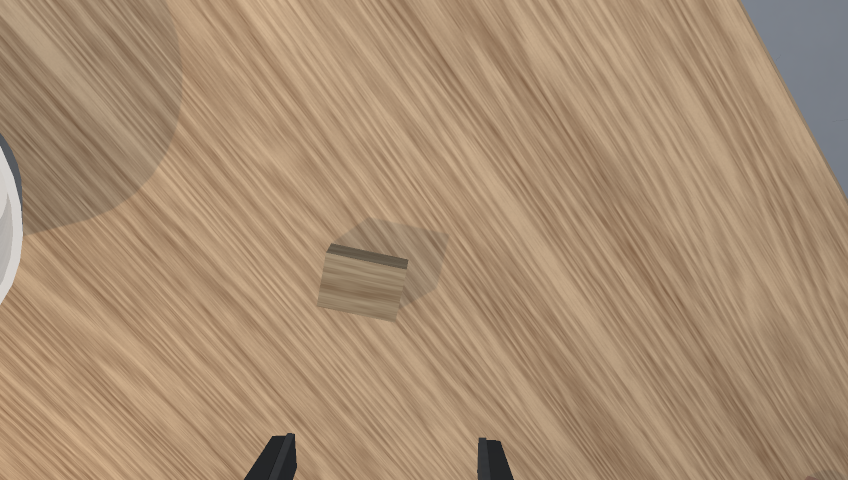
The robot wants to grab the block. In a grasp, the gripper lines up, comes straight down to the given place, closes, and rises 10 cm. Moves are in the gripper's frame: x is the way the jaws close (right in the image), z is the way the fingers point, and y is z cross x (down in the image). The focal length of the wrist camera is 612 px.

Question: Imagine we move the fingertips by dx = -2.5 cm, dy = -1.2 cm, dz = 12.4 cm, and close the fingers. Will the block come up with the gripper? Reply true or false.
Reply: false

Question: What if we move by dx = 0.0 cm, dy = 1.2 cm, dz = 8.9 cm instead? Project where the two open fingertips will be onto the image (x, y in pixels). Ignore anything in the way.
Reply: [351, 328] and [463, 330]

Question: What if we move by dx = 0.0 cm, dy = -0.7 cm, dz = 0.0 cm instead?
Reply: [294, 424] and [478, 428]

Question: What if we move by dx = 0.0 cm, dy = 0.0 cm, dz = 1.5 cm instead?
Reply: [309, 413] and [474, 416]
